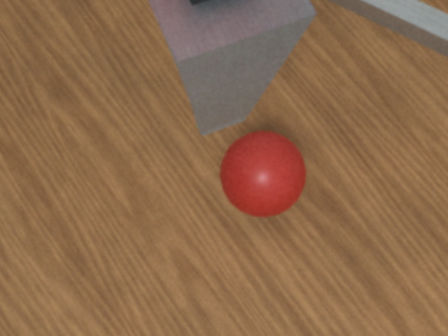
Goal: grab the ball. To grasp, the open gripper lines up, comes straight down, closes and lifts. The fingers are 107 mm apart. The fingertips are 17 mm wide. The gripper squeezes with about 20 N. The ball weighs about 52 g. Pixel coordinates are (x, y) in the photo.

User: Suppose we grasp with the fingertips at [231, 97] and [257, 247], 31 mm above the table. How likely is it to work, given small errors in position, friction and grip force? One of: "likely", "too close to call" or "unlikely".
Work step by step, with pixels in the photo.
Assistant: Way in: clear.
The fingers overlap it by 24 mm from their tips.
Width at the pads: 53 mm
Once gripped, the pads press on it about 15° from head-on.
Weight: about 52 g
Center of mass: [262, 174], 12 mm horizontally from the middle of where it's gripped
The pads can hold that.
Answer: likely
